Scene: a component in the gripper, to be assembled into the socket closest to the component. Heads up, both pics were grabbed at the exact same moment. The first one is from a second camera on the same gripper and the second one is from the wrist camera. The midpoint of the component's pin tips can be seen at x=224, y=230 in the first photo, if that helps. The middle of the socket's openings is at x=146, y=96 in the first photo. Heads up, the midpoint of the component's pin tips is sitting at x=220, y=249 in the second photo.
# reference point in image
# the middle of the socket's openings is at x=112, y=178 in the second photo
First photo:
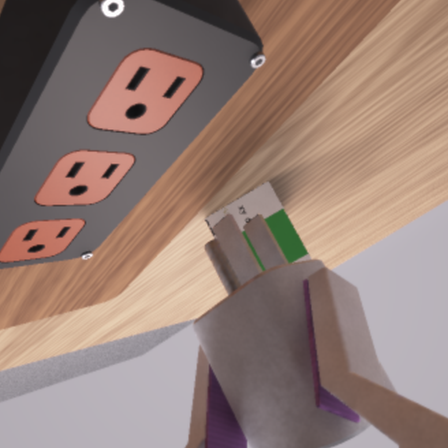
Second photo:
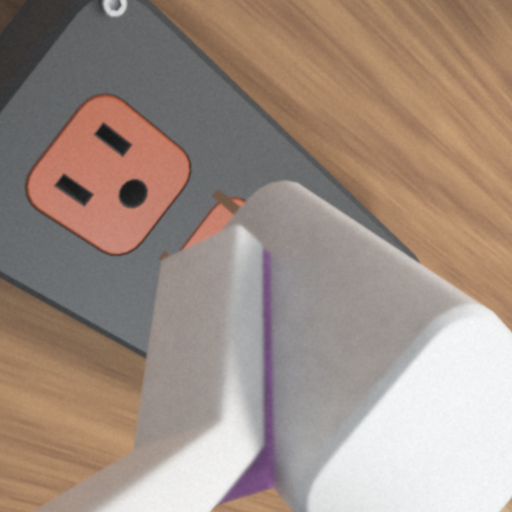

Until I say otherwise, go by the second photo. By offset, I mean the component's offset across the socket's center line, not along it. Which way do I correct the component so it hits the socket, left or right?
left
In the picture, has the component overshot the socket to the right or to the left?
It has overshot to the right.
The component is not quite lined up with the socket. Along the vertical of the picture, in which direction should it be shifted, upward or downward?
Downward
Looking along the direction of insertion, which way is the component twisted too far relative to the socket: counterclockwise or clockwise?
clockwise
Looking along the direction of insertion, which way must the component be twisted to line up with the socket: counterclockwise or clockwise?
counterclockwise
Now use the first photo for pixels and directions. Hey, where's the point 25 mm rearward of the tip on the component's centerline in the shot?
x=268, y=313
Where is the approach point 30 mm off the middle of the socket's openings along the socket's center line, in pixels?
x=194, y=188
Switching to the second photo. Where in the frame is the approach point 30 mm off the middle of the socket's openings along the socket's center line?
x=174, y=233
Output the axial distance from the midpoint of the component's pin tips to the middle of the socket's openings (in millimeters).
43.6
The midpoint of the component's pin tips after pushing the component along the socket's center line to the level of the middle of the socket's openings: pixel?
x=121, y=167
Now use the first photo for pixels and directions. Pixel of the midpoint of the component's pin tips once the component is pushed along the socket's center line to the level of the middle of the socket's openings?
x=155, y=98
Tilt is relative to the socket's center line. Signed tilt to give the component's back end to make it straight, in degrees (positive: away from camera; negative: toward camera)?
+2°
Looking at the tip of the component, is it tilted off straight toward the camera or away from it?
Away
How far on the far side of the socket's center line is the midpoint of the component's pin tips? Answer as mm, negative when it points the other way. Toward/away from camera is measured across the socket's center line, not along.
2.3
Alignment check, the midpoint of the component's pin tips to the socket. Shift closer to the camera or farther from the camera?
Closer
